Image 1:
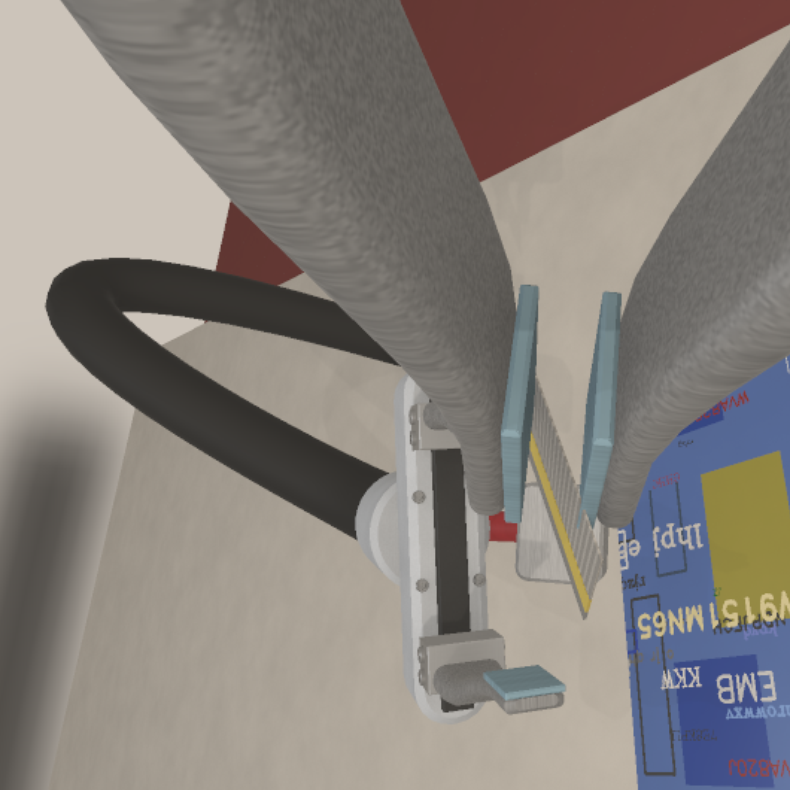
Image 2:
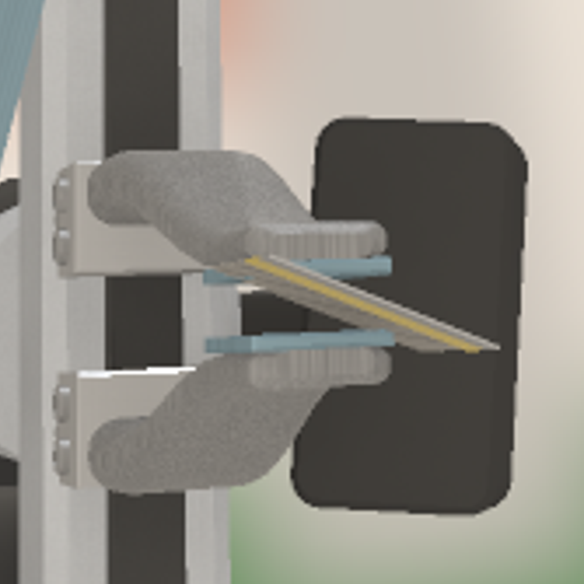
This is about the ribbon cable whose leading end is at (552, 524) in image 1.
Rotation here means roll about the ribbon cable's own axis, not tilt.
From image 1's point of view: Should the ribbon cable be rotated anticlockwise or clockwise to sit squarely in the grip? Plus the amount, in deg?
23° clockwise
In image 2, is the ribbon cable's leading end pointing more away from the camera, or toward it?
toward
